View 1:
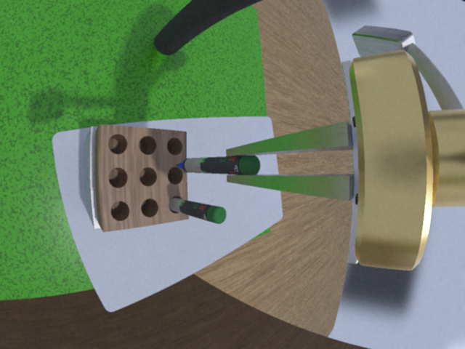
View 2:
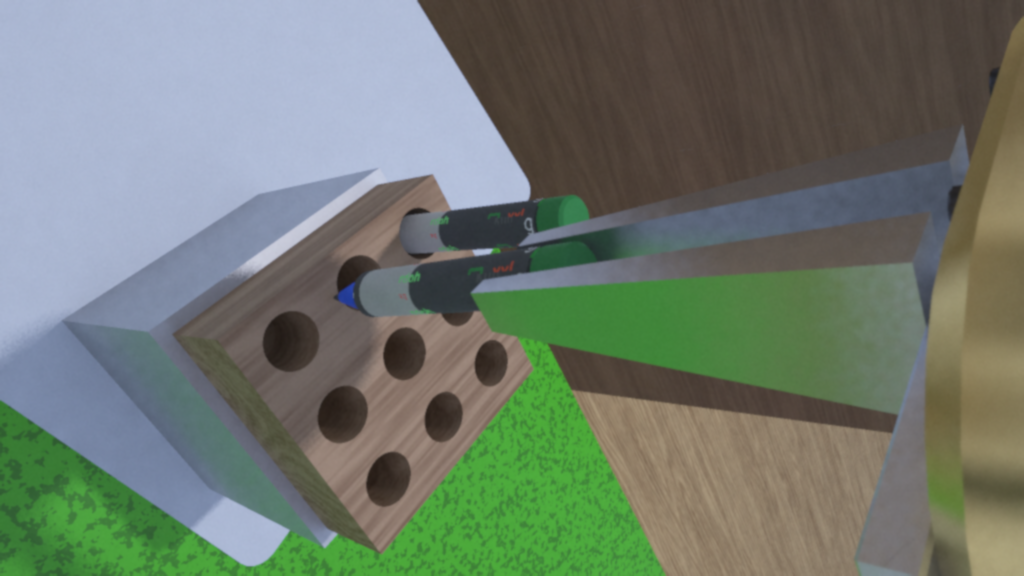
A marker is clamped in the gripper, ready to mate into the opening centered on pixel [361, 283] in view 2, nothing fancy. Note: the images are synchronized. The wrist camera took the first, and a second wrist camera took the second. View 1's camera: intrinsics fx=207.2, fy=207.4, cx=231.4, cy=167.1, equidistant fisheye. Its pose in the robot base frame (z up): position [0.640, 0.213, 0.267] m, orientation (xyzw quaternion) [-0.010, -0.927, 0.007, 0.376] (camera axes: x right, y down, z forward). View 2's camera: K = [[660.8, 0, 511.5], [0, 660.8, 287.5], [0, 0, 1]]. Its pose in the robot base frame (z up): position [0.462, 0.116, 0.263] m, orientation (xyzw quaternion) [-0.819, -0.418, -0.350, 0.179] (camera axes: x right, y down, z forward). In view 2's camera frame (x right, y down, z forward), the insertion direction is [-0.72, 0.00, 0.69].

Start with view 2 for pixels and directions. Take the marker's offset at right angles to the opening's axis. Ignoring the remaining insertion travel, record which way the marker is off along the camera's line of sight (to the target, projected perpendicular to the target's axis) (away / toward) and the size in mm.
Toward, 10.0 mm
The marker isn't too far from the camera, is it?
No, it isn't.
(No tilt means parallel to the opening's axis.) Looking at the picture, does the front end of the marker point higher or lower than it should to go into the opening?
lower
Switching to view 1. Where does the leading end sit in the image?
(176, 165)
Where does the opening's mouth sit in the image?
(175, 175)
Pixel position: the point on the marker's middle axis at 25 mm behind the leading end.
(190, 165)
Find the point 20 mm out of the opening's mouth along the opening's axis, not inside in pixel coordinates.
(185, 176)
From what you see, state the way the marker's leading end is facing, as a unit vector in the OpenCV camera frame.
[-0.74, -0.01, 0.68]
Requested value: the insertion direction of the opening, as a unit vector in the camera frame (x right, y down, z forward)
[-0.70, 0.02, 0.72]
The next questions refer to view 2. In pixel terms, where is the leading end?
(335, 297)
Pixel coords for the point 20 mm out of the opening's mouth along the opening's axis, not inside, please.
(397, 282)
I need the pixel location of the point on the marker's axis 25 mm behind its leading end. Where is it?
(379, 293)
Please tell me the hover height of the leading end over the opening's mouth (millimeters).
0.2
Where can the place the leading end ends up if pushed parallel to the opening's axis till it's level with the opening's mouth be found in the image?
(335, 297)
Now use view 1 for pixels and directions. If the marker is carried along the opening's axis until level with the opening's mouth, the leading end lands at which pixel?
(176, 165)
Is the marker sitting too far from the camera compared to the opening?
Yes
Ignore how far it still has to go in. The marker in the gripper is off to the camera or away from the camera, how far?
Away from the camera, 1.9 mm.
